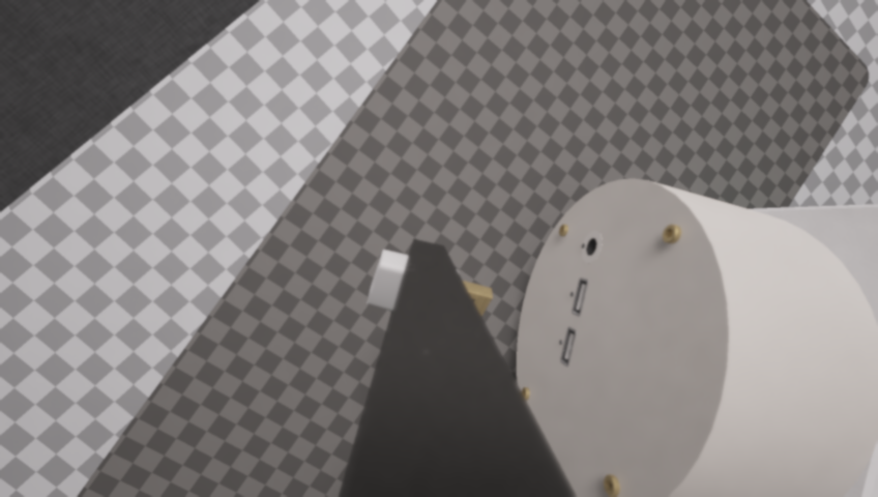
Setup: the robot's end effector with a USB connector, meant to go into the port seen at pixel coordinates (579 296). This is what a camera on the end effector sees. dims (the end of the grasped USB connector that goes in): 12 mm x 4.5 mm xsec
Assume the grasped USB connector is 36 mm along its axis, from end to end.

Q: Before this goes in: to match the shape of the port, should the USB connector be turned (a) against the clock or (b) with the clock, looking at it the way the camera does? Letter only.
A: a

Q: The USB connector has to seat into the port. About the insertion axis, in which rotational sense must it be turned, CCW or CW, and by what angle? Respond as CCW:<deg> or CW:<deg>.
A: CCW:35

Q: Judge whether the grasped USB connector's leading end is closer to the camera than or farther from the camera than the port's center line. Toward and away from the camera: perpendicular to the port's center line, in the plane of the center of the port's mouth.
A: Closer

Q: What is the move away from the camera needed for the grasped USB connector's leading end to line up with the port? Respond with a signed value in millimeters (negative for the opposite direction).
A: 12.2

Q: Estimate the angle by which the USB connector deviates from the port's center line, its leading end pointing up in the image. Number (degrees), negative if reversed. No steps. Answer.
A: -3

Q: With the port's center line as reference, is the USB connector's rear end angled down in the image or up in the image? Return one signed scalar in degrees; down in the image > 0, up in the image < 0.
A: -3

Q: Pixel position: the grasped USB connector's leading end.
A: (485, 305)

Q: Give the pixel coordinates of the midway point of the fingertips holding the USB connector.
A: (417, 277)

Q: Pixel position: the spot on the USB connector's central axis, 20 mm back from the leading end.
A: (425, 290)

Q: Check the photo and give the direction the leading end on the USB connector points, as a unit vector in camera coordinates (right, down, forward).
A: [0.94, 0.27, 0.19]

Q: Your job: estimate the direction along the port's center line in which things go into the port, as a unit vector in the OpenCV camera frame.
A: [0.96, 0.21, 0.19]

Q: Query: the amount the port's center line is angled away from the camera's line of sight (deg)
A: 59

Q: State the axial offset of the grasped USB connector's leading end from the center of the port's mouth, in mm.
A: 39.6

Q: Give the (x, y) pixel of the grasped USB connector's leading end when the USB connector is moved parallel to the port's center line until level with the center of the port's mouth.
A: (594, 327)

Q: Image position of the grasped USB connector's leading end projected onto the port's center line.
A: (479, 275)

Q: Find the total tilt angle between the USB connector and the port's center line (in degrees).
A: 3
